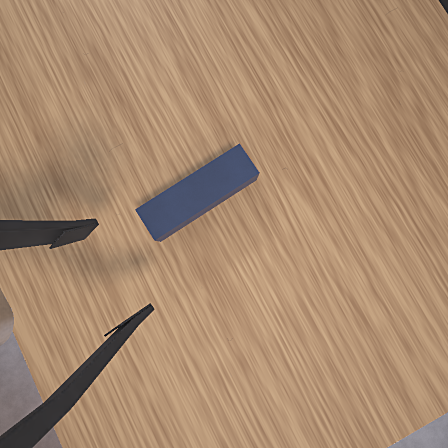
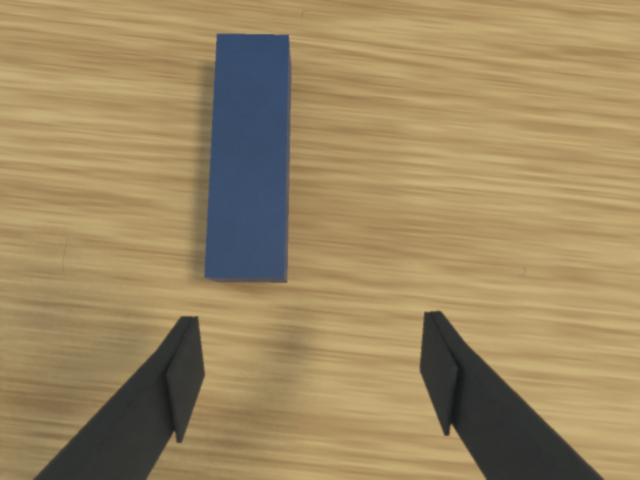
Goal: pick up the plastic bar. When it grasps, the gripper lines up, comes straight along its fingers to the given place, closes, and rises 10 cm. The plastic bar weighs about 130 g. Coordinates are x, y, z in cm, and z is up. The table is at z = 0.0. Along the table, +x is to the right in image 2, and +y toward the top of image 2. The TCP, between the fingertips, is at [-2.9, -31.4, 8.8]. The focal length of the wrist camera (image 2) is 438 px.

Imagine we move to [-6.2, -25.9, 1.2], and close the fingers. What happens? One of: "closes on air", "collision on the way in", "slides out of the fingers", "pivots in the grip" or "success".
success

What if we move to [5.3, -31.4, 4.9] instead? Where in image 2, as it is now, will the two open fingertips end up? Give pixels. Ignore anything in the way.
[419, 339] and [590, 335]

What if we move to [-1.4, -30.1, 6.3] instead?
[255, 307] and [440, 303]

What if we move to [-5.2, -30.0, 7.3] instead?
[151, 303] and [348, 299]

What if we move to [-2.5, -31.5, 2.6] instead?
[241, 338] and [395, 335]

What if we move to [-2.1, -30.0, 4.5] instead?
[246, 305] and [414, 302]

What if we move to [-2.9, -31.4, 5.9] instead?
[220, 341] and [403, 337]

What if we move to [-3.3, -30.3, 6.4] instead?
[207, 311] and [394, 308]
